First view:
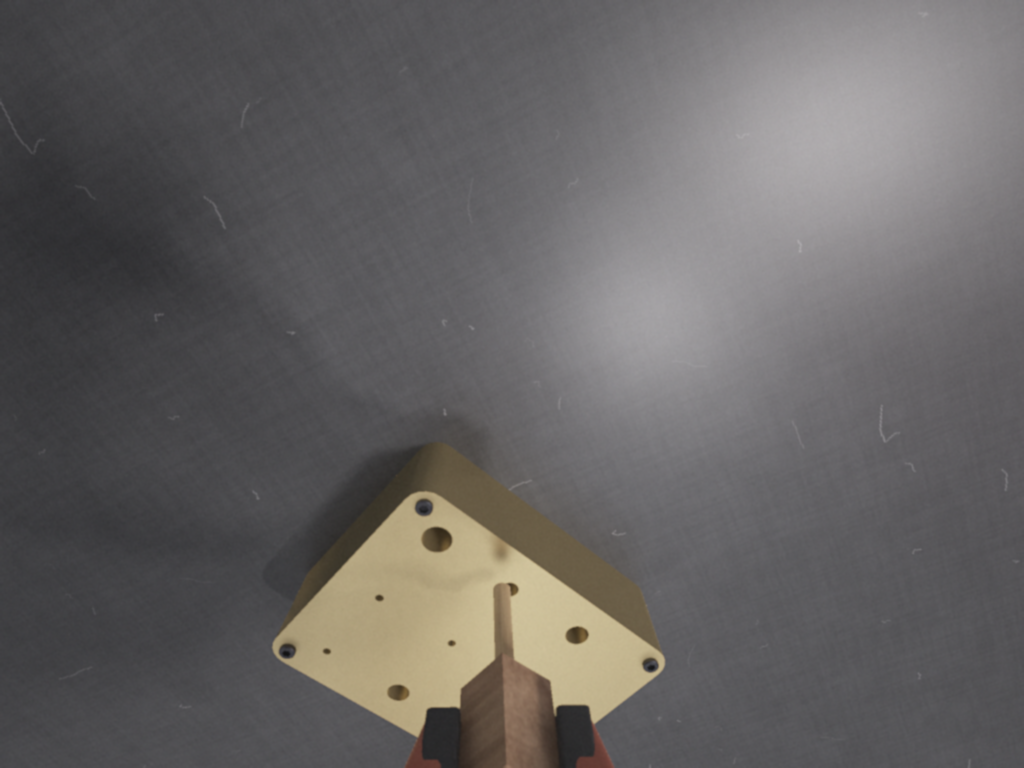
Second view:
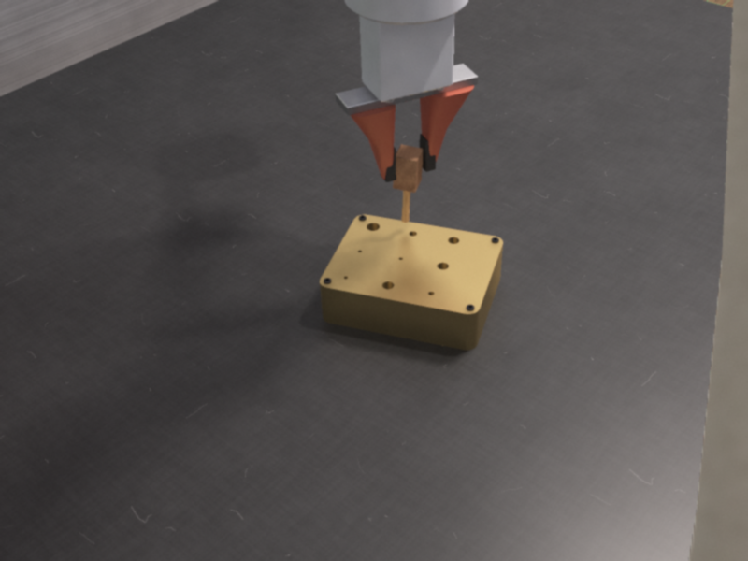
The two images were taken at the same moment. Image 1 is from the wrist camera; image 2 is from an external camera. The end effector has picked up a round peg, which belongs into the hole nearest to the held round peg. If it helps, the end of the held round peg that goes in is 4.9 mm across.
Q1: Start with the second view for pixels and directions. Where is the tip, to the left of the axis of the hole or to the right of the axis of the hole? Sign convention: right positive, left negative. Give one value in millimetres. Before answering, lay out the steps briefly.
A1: Tip at (405, 221), hole at (412, 233)
Gap along the axis ≈ 6.8 mm
Pushed straight in, it lands at (405, 229)
Its miss has a component of 7.6 px left
Scale that way ≈ 1.47 px/mm
Offset = 7.6 / 1.47 = 5.2 mm
So: -5.2
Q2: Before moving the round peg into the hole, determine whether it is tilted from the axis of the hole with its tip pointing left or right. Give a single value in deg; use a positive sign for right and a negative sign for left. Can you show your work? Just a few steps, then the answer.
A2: Tip at (405, 221)
50 mm back along its center line: (408, 159)
If it were straight, that would be at (404, 158)
The difference has a component of 3.9 px right
At about 1.55 px/mm, that's 3.9 / 1.55 = 2.5 mm
Its back end leans asin(2.5 / 50) = 3° that way, so its tip points left
So: -3
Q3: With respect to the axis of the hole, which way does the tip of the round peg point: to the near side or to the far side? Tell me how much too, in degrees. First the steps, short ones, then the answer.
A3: Tip at (405, 221)
50 mm back along its center line: (408, 159)
If it were straight, that would be at (404, 158)
The difference has a component of 1.2 px to the near side
At about 0.84 px/mm, that's 1.2 / 0.84 = 1.4 mm
Its back end leans asin(1.4 / 50) = 2° that way, so its tip points to the far side
So: Far side, 2°
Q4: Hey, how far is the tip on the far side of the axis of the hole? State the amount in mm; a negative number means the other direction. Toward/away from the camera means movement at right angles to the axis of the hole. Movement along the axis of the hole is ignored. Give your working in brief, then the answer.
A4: The second view: tip at (405, 221), hole at (412, 233)
The first view: tip at (501, 587), hole at (509, 589)
Let g be the gap along the axis, d the offset away from the second view's camera, and s the offset to the right in the second view
s ≈ -5.2 mm
In the second view it looks 8.6 mm out along the axis: 0.8 g + 0.6 d = 8.6
In the first view it looks -0.6 mm out along the axis: 0.67 g - 0.67 d + 0.32 s = -0.6
Solving: g = 6.8 mm, d = 5.2 mm
So: 5.2
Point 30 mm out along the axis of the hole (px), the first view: (511, 674)
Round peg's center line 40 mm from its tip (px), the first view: (507, 722)
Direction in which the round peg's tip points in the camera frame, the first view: [-0.05, -0.40, 0.91]
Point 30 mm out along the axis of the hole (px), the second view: (412, 197)
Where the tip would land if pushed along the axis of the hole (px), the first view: (501, 571)
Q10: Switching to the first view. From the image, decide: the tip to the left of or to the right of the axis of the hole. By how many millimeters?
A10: Left, 2.5 mm
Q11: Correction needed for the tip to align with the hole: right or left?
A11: Right
